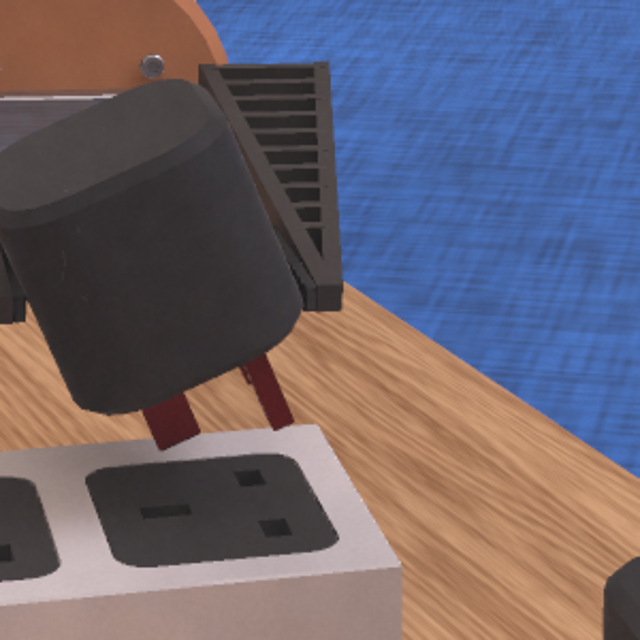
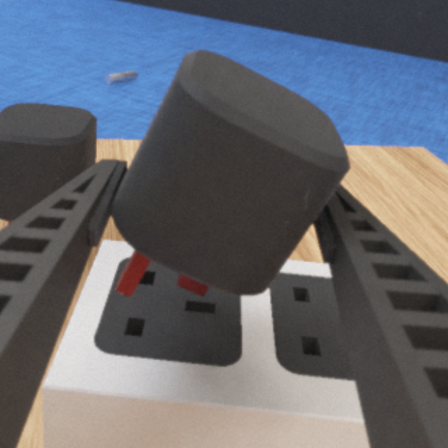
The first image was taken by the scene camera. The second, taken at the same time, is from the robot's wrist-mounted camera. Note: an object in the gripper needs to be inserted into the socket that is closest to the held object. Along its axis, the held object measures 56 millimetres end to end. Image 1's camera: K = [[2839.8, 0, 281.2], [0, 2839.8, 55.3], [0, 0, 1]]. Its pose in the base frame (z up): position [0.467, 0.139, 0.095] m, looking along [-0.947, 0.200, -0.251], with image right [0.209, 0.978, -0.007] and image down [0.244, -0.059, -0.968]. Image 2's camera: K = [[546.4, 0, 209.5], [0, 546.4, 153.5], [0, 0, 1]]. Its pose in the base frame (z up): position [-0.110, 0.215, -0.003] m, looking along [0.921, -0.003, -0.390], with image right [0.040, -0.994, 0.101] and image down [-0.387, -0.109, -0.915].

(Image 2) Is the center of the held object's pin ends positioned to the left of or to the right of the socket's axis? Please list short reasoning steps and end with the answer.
Tip at (164, 276), socket at (174, 304)
Gap along the axis ≈ 13.4 mm
Pushed straight in, it lands at (161, 316)
Its miss has a component of 11.9 px to the left
Scale that way ≈ 3.57 px/mm
Offset = 11.9 / 3.57 = 3.3 mm
Answer: left
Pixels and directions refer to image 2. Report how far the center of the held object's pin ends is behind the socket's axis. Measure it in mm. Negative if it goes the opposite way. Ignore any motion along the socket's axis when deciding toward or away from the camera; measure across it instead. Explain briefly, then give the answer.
Image 2: tip at (164, 276), socket at (174, 304)
Image 1: tip at (218, 421), socket at (208, 507)
Let g be the gap along the axis, d the offset away from image 2's camera, and s the offset to the right in image 2
s ≈ -3.3 mm
In image 2 it looks 6.9 mm out along the axis: 0.78 g + 0.62 d + 0.01 s = 6.9
In image 1 it looks 14.7 mm out along the axis: 0.92 g - 0.39 d - 0.09 s = 14.7
Solving: g = 13.3 mm, d = -5.6 mm
Answer: -5.6
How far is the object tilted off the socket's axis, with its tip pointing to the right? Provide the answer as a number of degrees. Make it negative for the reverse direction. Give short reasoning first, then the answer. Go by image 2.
Tip at (164, 276)
50 mm back along its center line: (256, 119)
If it were straight, that would be at (179, 96)
The difference has a component of 78.1 px to the right
At about 4.3 px/mm, that's 78.1 / 4.3 = 18.2 mm
Its upper end leans asin(18.2 / 50) = 21° that way, so its tip points to the left
Answer: -21
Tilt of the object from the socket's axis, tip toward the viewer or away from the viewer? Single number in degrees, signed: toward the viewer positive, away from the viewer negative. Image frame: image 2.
-1
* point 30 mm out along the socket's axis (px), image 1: (206, 344)
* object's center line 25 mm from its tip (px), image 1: (164, 298)
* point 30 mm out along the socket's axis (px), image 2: (183, 212)
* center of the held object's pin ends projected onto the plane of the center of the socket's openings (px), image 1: (219, 492)
